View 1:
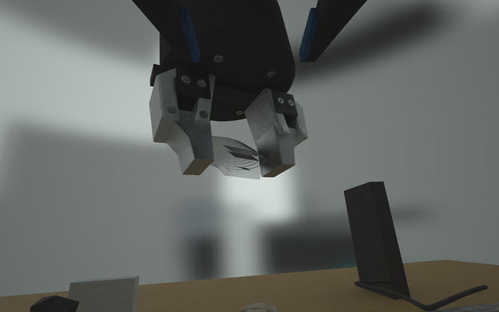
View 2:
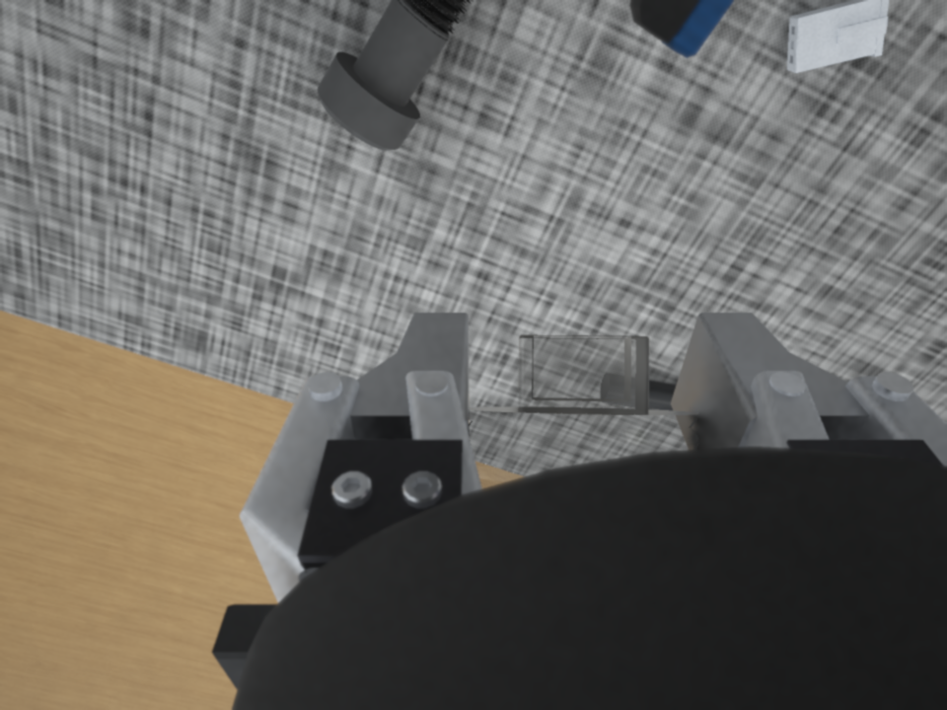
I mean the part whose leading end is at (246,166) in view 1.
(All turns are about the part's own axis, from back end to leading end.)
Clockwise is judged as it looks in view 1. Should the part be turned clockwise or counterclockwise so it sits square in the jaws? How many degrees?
Counterclockwise, 5°
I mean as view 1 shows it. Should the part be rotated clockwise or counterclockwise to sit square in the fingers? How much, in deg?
Counterclockwise, 5°
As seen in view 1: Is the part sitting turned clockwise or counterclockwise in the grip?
Clockwise
